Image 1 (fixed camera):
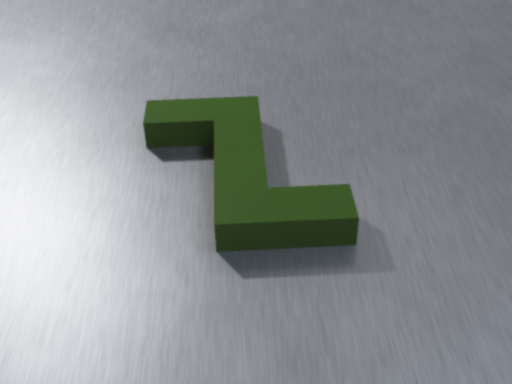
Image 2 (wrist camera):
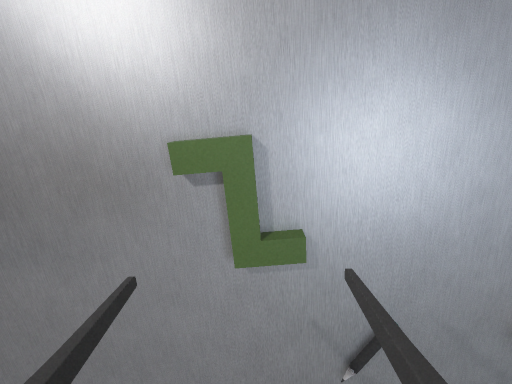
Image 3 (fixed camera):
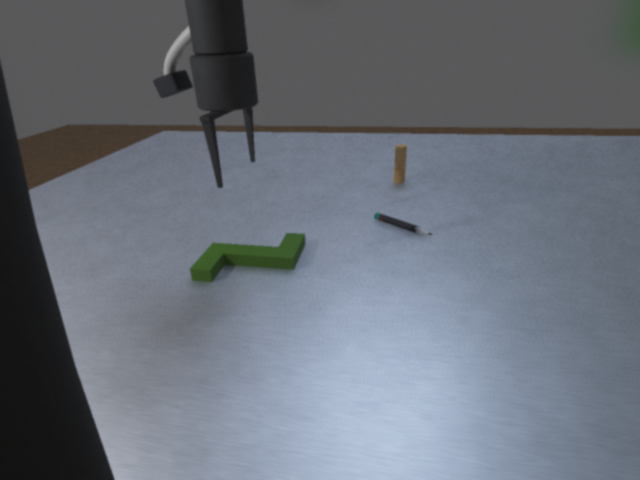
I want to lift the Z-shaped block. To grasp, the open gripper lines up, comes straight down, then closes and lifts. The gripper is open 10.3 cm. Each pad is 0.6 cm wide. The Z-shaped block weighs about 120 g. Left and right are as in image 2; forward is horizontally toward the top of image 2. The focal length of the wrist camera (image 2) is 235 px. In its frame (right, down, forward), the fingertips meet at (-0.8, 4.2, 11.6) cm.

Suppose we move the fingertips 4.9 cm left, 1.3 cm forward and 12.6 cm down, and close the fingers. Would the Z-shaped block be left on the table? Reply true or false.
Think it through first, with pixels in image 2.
Open fingertips: (145, 187) and (249, 183)
Their height above the table: 0.8 cm
Way in: a finger hits the Z-shaped block at (249, 189).
Answer: true

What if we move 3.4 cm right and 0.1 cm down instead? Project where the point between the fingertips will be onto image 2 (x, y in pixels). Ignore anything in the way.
(308, 275)

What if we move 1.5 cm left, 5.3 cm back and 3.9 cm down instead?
(223, 305)

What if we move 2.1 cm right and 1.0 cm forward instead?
(282, 258)

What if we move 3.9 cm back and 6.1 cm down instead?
(245, 269)
